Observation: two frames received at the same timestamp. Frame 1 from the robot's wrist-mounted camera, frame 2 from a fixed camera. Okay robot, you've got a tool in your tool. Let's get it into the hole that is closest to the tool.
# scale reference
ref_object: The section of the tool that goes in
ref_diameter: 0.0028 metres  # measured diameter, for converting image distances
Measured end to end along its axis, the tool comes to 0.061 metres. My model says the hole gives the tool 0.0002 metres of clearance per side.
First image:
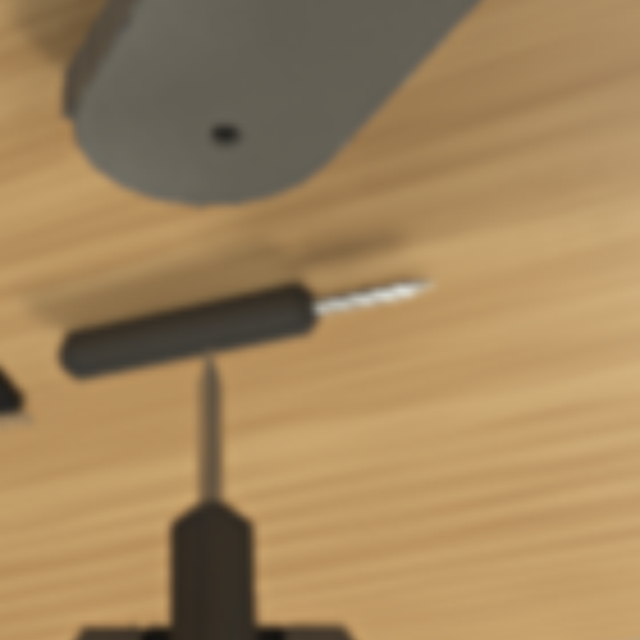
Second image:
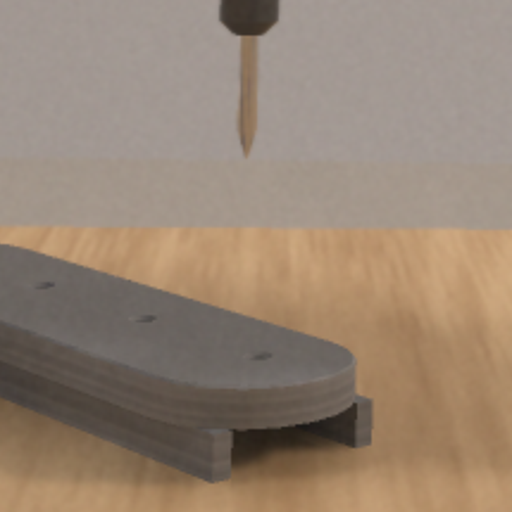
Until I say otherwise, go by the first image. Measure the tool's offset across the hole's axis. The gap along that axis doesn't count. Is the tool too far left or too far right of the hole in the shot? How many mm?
Left, 2.1 mm

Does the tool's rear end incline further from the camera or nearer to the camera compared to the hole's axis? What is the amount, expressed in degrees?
nearer, 1 deg

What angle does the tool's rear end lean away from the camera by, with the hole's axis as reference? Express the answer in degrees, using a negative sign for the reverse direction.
-1

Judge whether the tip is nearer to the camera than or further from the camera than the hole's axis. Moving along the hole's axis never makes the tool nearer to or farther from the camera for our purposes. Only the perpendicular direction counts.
nearer
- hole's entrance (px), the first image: [225, 136]
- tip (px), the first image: [208, 350]
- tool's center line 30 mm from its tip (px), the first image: [213, 624]
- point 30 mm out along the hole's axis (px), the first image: [229, 365]
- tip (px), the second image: [246, 158]
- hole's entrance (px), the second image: [258, 355]
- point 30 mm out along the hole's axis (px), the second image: [266, 152]
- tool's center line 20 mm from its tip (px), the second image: [249, 21]
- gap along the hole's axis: 2.93 cm
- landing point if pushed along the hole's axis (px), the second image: [238, 357]
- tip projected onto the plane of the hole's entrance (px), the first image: [206, 125]
